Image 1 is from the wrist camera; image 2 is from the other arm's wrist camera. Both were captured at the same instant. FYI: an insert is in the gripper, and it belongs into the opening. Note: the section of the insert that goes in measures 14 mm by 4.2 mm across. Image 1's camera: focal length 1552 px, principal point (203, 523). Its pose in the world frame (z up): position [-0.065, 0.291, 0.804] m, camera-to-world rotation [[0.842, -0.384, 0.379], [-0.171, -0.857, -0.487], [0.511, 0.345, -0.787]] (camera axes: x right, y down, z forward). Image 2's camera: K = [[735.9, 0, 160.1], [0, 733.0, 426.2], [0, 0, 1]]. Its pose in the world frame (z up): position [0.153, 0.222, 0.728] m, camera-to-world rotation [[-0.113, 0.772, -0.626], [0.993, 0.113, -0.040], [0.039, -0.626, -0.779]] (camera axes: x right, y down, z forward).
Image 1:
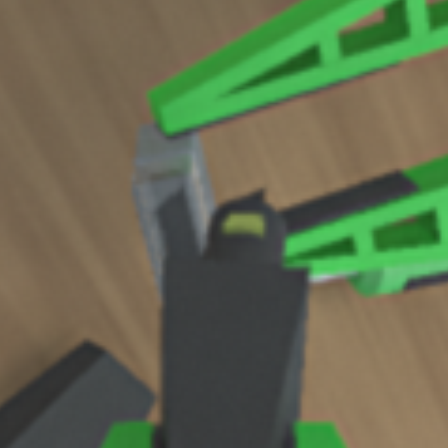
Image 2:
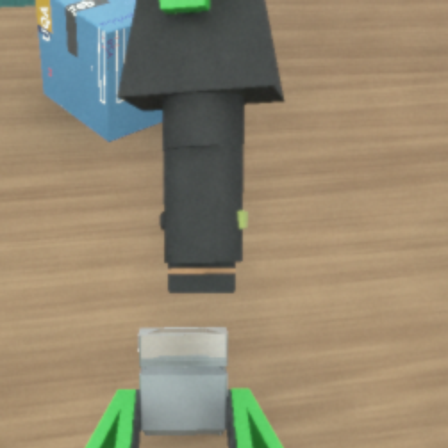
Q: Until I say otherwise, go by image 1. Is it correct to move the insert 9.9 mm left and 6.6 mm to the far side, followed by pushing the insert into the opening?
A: No. Tilt the insert's back end 3.8° right, pivoting on its tip. Turn it 14.1° counterclockwise, as seen from its back end. Then make that move, and slide it straight in.
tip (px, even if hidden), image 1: (248, 231)
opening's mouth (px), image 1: (177, 242)
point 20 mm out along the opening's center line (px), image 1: (173, 309)
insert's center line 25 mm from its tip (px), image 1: (237, 323)
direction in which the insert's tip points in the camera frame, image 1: [0.07, -0.60, 0.79]
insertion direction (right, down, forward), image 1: [0.01, -0.59, 0.81]
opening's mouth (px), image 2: (183, 330)
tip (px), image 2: (203, 292)
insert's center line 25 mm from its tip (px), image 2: (203, 165)
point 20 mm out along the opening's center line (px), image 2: (182, 239)
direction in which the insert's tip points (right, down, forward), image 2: [0.02, 0.97, 0.24]
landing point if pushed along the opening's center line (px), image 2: (203, 340)
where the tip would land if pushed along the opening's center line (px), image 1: (247, 200)
